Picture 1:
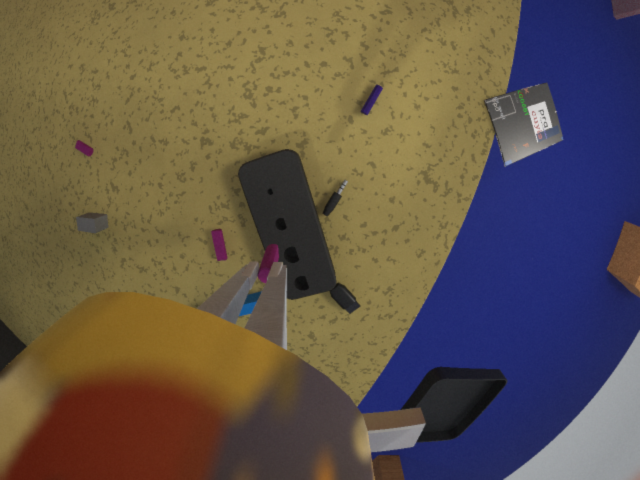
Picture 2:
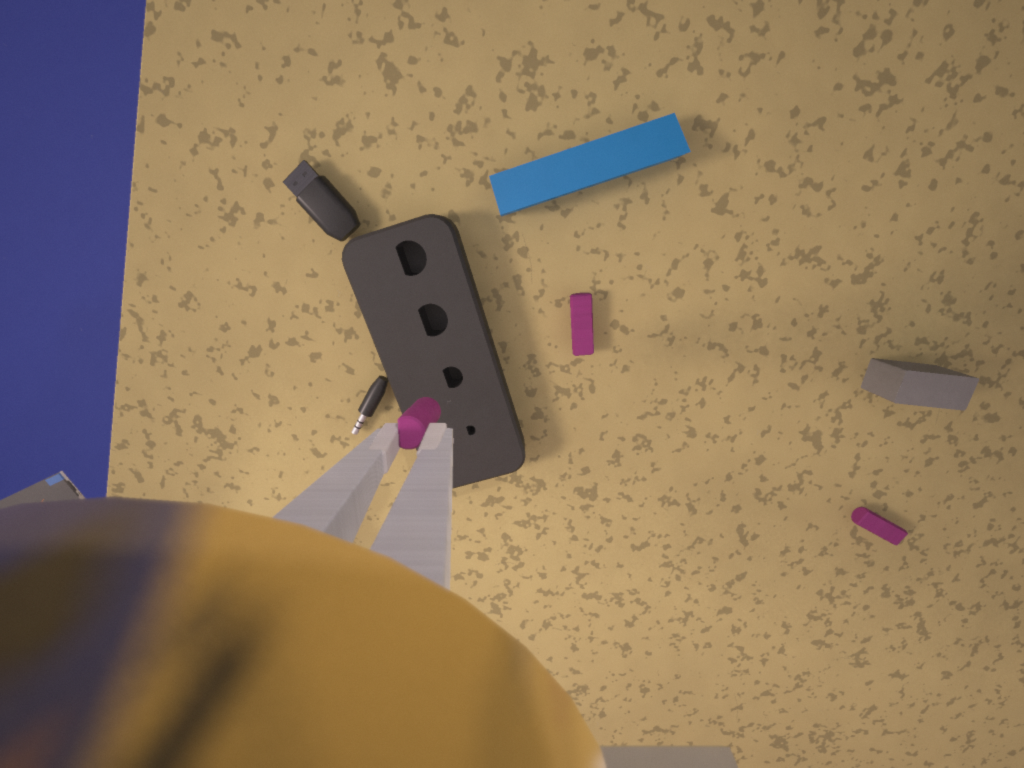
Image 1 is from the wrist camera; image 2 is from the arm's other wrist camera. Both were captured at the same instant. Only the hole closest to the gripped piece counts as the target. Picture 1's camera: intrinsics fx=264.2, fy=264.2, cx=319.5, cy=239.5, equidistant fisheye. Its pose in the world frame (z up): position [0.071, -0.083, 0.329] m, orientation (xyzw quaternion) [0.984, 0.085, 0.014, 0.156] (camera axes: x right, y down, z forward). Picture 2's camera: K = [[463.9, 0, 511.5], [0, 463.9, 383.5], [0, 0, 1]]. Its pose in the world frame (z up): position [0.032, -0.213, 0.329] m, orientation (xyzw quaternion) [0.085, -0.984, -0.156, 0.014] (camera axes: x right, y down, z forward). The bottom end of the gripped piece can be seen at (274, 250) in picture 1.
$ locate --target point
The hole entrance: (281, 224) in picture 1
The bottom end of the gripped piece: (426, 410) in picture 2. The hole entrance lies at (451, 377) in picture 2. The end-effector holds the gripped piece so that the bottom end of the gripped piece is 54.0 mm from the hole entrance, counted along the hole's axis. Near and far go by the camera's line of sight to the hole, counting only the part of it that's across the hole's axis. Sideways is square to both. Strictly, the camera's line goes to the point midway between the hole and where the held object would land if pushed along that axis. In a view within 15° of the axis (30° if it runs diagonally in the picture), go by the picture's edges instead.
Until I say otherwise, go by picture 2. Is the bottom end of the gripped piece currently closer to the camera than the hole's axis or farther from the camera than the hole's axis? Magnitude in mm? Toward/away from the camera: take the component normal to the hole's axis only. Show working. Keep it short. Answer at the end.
Picture 2: tip at (426, 410), hole at (451, 377)
Picture 1: tip at (274, 250), hole at (281, 224)
Let g be the gap along the axis, d the offset away from picture 2's camera, and s the offset to the right in picture 2
s ≈ -3.7 mm
In picture 2 it looks 14.9 mm out along the axis: 0.32 g + 0.95 d + 0.02 s = 14.9
In picture 1 it looks 17.6 mm out along the axis: 0.29 g - 0.95 d + 0.08 s = 17.6
Solving: g = 53.9 mm, d = -2.4 mm
So: 2.4 mm closer
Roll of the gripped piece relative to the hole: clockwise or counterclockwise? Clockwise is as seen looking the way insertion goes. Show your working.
Across its tip, its midline runs from (417, 410) to (436, 410)
Matched to the hole, that would run from (417, 413) to (435, 408)
So it's rolled about 17° clockwise
So: Clockwise
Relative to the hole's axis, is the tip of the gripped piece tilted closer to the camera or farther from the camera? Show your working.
If it were straight, the gripped piece would be seen about 24° from end-on
It's seen about 17° from end-on
Its rear end leans 24 - 17 = 7° closer to the camera, so its tip points farther from the camera
So: Farther
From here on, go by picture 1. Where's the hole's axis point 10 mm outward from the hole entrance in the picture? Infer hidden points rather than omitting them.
(279, 227)
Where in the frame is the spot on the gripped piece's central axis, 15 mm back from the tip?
(270, 262)
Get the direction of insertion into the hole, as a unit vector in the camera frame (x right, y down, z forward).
[0.00, -0.31, 0.95]
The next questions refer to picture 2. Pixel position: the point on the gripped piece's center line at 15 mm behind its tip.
(418, 421)
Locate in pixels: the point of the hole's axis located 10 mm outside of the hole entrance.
(448, 383)
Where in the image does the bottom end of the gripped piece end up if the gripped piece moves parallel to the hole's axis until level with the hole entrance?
(446, 369)
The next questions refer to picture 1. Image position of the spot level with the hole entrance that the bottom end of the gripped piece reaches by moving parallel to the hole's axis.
(284, 228)
